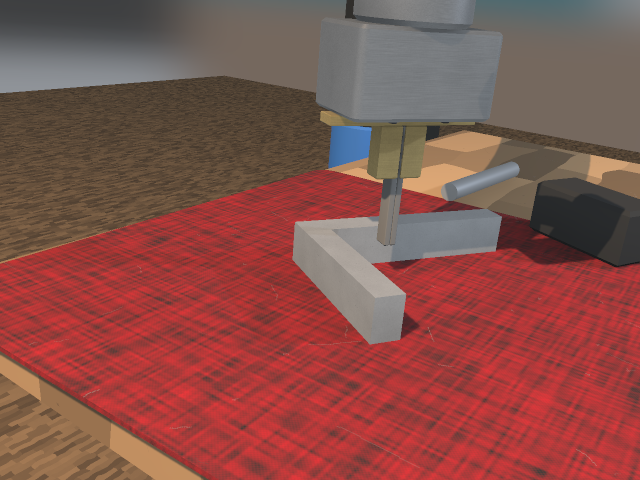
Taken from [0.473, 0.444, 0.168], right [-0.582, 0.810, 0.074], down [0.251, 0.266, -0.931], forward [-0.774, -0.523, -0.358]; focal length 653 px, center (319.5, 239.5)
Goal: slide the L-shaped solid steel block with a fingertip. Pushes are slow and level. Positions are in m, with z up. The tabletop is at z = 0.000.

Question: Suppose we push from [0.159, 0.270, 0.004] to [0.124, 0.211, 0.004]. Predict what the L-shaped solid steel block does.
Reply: It slides, and turns clockwise by about 15° (seen from above).
